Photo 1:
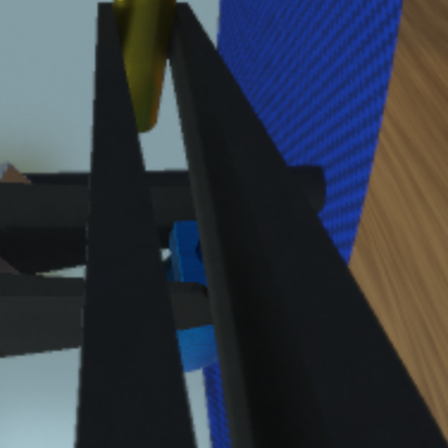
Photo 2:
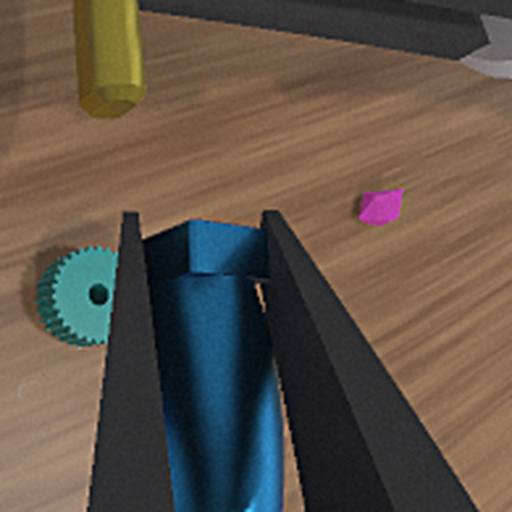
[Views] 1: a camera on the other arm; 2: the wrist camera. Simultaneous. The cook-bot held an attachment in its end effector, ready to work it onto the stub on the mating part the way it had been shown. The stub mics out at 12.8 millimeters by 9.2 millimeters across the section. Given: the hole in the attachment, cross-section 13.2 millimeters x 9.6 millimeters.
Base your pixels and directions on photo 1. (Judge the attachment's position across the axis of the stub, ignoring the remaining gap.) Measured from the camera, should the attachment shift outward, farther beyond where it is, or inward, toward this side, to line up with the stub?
Outward

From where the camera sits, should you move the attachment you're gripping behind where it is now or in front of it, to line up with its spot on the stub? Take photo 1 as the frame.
Behind

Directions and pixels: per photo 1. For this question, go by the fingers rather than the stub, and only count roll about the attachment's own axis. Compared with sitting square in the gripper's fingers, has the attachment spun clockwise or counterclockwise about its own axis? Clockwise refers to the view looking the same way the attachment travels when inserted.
Clockwise

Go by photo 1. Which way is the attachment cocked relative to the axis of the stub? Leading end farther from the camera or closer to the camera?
Closer

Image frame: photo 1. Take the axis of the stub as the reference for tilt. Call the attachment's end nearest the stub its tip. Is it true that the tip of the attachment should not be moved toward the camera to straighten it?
Yes
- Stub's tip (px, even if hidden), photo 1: [129, 123]
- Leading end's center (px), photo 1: [223, 250]
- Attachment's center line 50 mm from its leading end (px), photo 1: [190, 322]
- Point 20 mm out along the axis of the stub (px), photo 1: [122, 171]
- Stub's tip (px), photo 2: [113, 110]
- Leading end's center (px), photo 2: [199, 236]
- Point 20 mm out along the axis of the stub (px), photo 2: [123, 234]
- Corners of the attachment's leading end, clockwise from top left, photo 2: [129, 243], [191, 217], [272, 229], [205, 252]
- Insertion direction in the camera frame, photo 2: [-0.07, -0.95, 0.32]
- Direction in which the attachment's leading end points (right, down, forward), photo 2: [0.00, -0.94, 0.34]
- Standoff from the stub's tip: 14.7 mm
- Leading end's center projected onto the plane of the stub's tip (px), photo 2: [191, 161]
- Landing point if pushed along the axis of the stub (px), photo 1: [235, 217]

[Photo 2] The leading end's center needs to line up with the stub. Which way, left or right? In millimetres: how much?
Left, 12.5 mm

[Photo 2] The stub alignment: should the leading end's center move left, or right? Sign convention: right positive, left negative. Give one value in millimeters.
-12.5
